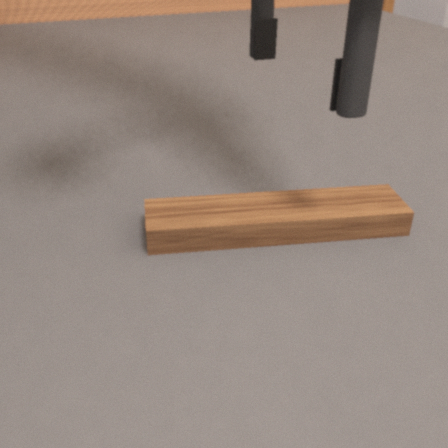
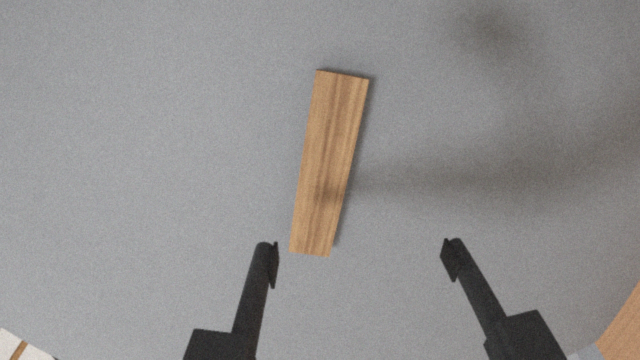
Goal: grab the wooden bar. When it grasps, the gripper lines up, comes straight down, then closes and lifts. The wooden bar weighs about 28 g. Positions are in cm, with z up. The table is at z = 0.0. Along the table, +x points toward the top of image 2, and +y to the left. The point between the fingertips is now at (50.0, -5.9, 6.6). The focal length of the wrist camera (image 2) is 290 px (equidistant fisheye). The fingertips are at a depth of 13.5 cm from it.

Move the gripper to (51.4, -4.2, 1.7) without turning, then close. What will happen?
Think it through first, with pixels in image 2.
Open fingertips: (260, 181) and (393, 180)
Their height above the table: 1.7 cm
Way in: clear.
Between the pads: nothing. They close 0.4 cm short of it.
Answer: The fingers miss it, and close on air.

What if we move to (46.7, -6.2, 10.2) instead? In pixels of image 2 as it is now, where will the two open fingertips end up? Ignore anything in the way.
(283, 353) and (451, 343)

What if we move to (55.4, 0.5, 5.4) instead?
(148, 139) and (314, 133)

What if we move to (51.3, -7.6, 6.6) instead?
(313, 230) and (476, 225)

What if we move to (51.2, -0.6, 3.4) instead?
(196, 196) and (335, 197)

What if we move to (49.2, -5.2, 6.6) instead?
(265, 262) and (425, 260)

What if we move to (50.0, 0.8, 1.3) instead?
(192, 197) and (311, 198)
